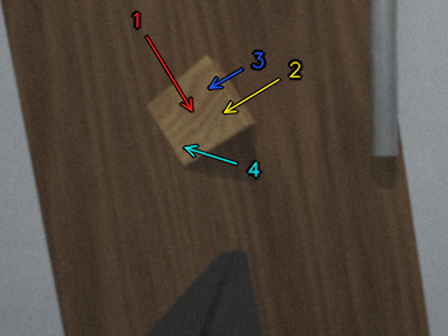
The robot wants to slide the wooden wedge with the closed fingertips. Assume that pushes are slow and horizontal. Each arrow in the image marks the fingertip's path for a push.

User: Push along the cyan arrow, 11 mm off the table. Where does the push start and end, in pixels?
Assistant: From (236, 163) to (185, 147)

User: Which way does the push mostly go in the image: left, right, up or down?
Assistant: left

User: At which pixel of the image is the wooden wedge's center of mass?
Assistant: (207, 108)

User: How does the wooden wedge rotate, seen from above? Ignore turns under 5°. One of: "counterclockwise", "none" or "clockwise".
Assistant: clockwise
